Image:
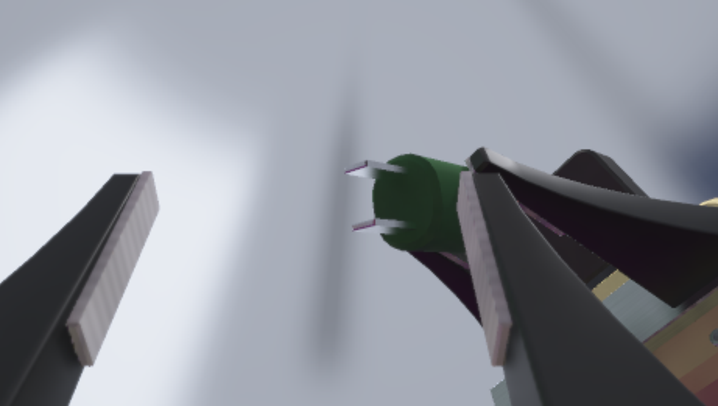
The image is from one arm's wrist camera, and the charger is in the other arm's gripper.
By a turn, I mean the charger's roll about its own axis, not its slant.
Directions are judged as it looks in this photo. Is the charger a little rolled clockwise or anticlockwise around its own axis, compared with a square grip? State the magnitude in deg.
clockwise, 29 degrees
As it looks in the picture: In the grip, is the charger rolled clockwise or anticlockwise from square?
clockwise
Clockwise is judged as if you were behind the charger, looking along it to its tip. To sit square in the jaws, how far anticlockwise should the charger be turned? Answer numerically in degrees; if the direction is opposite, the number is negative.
-29
